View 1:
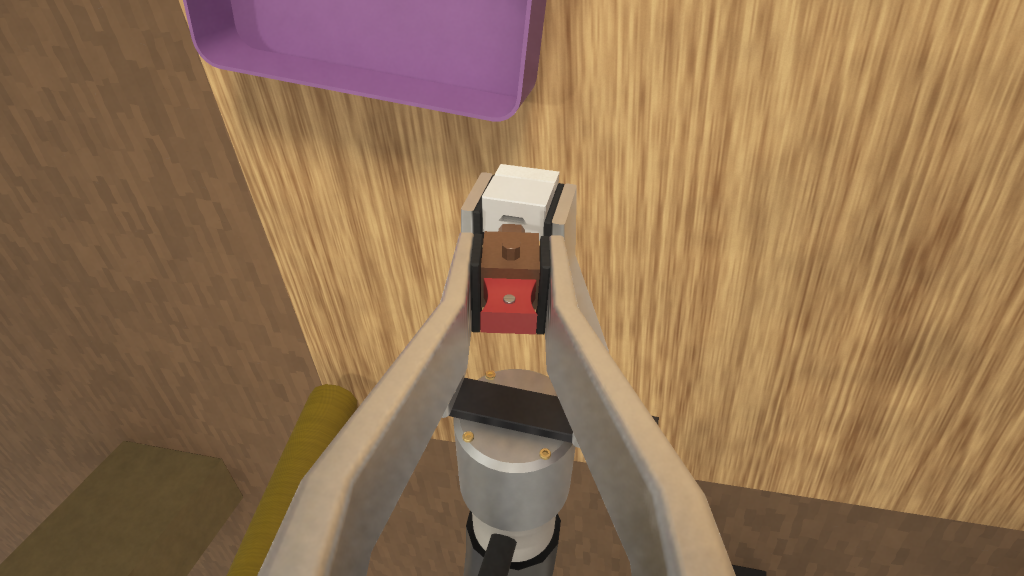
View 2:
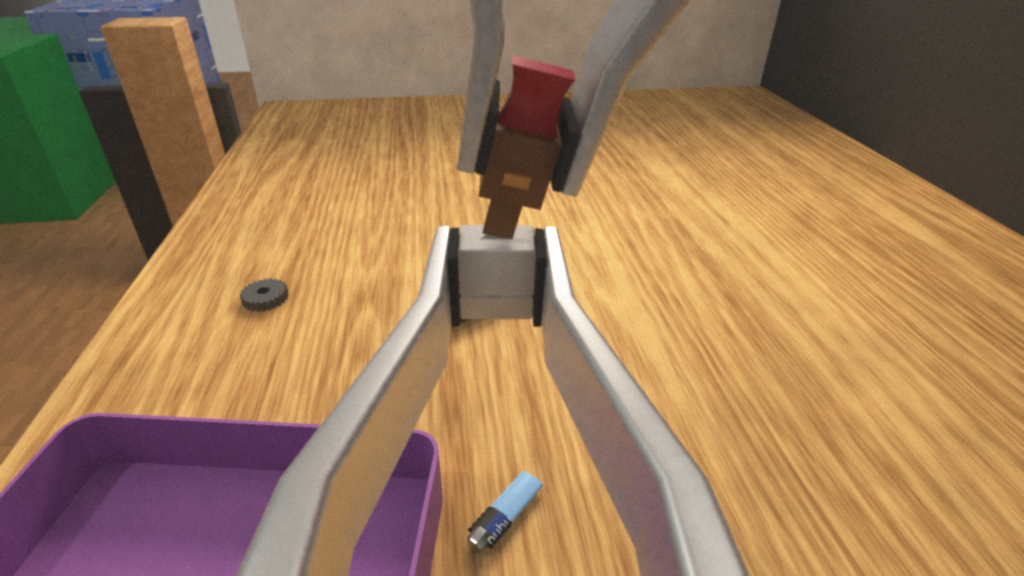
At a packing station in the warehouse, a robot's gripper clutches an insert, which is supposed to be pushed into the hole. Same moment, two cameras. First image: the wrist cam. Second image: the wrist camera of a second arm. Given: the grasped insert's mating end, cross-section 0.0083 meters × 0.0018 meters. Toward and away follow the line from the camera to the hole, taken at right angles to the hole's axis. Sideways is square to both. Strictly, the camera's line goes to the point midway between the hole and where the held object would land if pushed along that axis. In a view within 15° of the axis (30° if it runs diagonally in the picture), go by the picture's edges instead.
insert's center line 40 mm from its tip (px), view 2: [538, 86]
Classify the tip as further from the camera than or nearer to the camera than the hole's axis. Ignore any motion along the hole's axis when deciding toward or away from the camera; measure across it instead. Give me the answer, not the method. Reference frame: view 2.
nearer
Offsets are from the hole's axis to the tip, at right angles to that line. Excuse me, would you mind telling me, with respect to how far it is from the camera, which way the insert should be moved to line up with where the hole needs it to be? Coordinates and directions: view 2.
Farther from the camera
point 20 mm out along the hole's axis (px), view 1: [496, 255]
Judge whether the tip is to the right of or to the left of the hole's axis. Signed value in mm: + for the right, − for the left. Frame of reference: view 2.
+0.1
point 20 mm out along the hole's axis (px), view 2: [497, 167]
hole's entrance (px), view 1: [512, 219]
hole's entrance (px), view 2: [497, 237]
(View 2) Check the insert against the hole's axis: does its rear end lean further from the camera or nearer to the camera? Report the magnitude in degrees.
nearer, 0.5°
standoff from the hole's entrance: 1.6 mm
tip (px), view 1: [511, 226]
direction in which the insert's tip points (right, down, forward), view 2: [-0.24, 0.77, 0.59]
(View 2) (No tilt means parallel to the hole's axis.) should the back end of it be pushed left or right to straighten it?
left
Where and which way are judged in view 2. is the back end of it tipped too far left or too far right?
right
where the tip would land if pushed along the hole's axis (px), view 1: [513, 223]
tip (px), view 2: [497, 235]
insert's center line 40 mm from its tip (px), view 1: [508, 312]
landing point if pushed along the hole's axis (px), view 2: [497, 240]
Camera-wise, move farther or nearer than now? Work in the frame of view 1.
Nearer
